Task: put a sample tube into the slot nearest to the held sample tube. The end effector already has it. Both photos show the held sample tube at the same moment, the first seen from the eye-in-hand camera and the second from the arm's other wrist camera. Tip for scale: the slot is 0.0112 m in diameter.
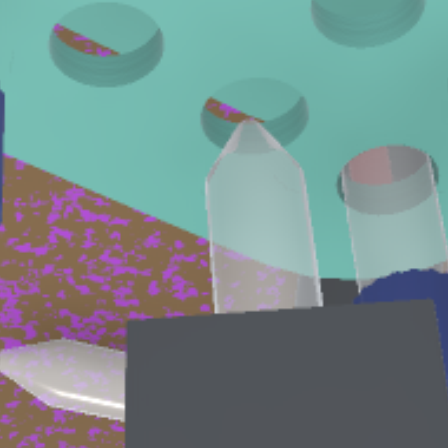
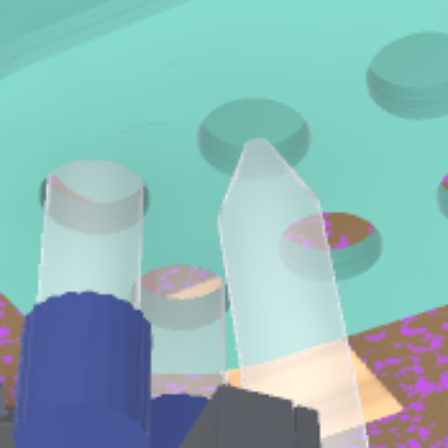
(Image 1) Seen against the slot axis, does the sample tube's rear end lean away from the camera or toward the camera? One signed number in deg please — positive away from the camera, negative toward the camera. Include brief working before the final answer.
If it were straight, the sample tube would be seen about 46° from end-on
It's seen about 39° from end-on
Its rear end leans 46 - 39 = 7° toward the camera, so its leading end points away from the camera
Answer: -7
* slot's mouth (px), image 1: [254, 117]
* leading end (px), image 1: [249, 128]
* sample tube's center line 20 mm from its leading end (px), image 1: [263, 263]
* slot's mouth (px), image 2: [253, 139]
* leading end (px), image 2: [257, 146]
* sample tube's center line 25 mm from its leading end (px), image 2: [294, 355]
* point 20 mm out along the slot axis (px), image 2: [257, 296]
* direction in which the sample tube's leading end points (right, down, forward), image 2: [-0.15, -0.81, 0.57]
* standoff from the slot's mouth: 1.6 mm
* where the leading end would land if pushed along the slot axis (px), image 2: [256, 134]
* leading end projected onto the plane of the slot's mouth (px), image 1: [247, 117]
